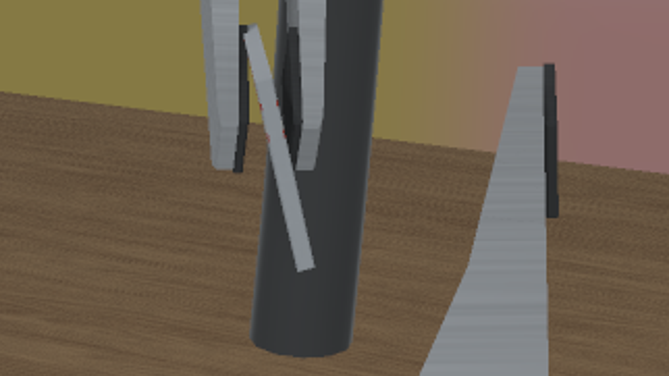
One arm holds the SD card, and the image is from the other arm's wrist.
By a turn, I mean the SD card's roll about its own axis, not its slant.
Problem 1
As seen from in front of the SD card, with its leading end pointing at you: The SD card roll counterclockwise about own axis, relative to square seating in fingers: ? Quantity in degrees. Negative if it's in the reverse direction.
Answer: +17
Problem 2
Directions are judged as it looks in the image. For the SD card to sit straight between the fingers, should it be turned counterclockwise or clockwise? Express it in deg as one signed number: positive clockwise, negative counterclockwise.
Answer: +17
